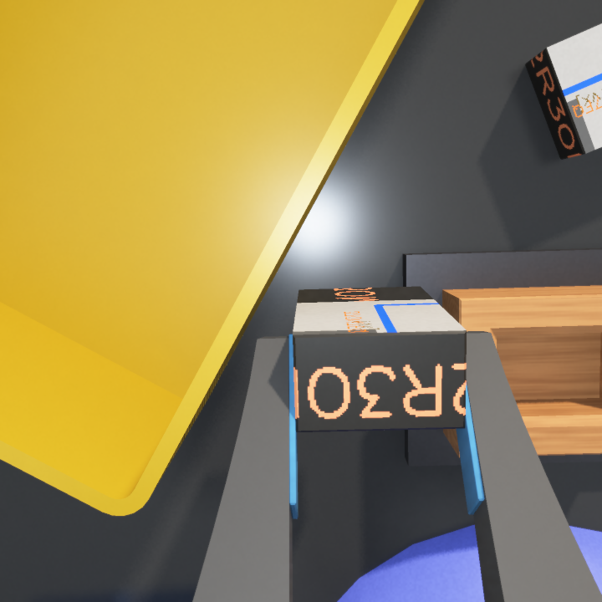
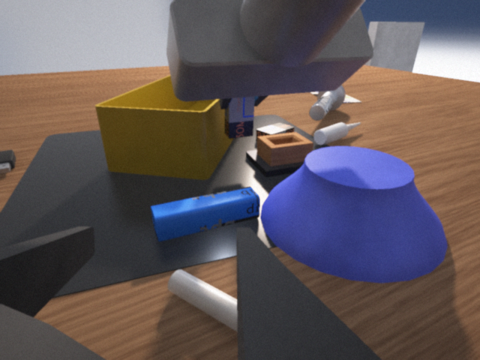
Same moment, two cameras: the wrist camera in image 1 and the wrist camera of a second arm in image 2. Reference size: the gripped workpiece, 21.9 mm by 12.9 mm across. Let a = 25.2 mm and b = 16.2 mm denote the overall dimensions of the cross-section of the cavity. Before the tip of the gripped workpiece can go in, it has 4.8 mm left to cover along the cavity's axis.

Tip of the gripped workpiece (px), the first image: [359, 322]
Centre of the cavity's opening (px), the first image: [564, 376]
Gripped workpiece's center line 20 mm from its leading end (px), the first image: [368, 349]
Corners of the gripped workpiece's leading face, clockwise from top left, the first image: [298, 289], [419, 286], [419, 355], [301, 358]
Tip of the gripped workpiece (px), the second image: [238, 134]
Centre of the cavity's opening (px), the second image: [284, 139]
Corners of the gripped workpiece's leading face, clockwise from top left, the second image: [224, 133], [247, 130], [252, 136], [229, 138]
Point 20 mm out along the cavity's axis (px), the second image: [286, 117]
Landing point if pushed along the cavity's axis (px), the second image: [238, 140]
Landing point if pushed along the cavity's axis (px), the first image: [358, 318]
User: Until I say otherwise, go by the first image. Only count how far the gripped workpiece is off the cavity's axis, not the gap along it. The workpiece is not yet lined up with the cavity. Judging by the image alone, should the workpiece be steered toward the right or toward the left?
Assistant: Toward the right
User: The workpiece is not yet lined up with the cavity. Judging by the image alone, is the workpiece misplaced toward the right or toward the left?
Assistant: Toward the left
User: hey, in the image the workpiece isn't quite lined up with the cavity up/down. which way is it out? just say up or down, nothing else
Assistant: up
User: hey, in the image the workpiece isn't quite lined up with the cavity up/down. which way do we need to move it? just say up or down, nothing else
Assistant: down
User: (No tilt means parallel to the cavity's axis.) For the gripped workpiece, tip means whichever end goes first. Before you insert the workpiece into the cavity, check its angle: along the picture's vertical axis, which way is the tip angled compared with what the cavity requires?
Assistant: Up
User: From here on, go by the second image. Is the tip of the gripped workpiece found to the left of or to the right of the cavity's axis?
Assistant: Left
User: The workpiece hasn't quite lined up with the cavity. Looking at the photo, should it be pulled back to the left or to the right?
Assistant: It should be pulled back to the right.
